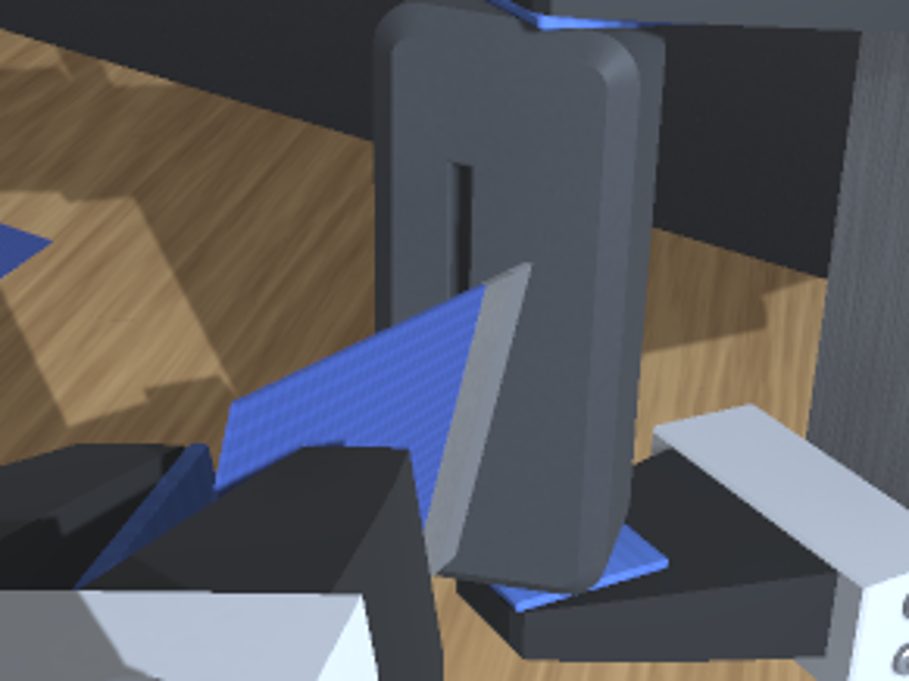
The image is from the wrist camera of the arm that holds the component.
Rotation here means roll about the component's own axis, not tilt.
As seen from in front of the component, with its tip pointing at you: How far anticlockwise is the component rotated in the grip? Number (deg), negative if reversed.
18

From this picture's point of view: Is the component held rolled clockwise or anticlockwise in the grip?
clockwise

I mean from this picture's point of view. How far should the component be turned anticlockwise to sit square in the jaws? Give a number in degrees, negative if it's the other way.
18
